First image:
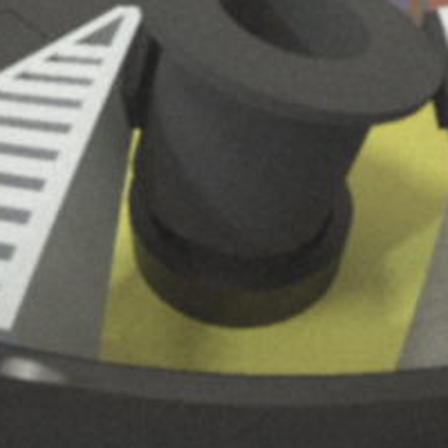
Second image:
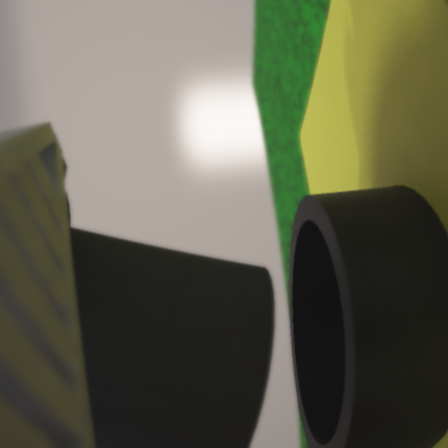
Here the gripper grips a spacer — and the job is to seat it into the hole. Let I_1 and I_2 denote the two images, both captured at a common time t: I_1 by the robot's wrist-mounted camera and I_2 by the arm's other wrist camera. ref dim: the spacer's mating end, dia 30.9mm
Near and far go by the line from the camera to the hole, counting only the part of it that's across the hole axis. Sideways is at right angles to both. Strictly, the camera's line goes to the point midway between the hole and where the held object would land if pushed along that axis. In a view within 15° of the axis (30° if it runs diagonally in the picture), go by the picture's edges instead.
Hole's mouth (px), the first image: (240, 198)
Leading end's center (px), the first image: (230, 180)
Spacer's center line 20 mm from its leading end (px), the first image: (270, 80)
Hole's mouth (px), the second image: (313, 332)
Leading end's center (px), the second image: (238, 377)
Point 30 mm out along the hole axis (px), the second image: (96, 344)
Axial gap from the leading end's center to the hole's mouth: 10.7 mm
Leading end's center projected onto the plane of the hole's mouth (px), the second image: (316, 369)
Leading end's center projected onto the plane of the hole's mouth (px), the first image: (228, 219)
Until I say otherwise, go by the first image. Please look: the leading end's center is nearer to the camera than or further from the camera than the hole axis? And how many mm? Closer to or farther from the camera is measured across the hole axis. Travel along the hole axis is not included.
4.9 mm nearer
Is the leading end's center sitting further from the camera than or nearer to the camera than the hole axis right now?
Nearer
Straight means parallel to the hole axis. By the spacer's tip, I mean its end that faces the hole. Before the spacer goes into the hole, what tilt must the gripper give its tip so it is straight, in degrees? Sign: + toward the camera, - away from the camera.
-8°
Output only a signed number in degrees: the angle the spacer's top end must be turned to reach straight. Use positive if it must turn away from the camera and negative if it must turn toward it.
-8
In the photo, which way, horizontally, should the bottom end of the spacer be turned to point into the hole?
Right
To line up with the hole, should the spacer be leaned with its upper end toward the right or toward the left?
Its upper end should be leaned toward the left.
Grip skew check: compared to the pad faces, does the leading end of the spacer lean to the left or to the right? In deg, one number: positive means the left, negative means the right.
18
